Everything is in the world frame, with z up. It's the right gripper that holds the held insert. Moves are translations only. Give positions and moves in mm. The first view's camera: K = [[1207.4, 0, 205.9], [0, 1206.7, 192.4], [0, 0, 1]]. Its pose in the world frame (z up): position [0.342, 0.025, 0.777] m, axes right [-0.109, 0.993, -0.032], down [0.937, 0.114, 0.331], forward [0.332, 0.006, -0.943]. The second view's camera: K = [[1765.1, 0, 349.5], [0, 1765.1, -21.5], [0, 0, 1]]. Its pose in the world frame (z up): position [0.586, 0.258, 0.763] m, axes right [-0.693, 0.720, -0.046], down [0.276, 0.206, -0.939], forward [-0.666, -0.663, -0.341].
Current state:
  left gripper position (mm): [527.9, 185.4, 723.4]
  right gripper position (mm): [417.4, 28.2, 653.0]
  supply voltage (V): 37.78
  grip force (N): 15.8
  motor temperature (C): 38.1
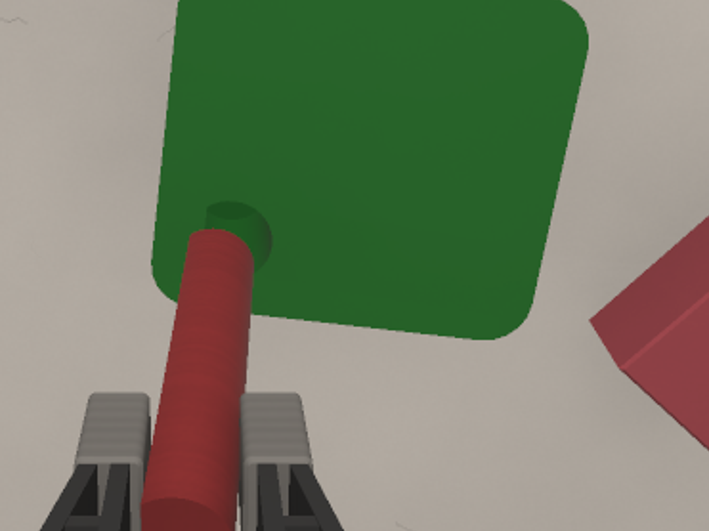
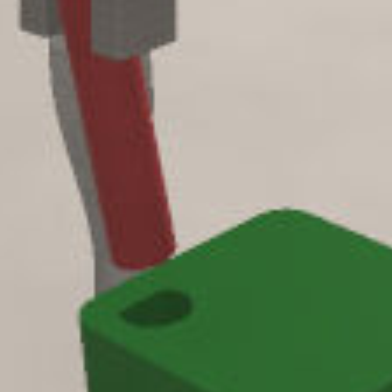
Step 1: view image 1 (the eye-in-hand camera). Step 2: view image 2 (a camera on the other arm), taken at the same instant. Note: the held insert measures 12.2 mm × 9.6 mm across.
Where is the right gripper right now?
[417.4, 28.2, 653.0]
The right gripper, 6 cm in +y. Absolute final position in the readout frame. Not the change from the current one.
[417.4, 88.2, 653.0]
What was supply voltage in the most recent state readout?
37.78 V
